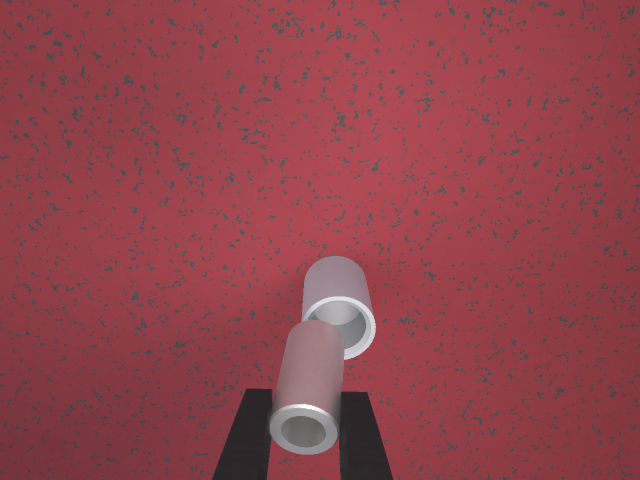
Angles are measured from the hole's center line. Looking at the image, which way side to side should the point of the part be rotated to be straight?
Left
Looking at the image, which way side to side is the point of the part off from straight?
Right
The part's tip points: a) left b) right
b
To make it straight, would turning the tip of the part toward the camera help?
No
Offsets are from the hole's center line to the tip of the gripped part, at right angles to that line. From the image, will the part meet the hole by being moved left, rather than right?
No
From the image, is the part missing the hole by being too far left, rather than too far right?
Yes
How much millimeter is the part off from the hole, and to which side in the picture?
6.9 mm to the left
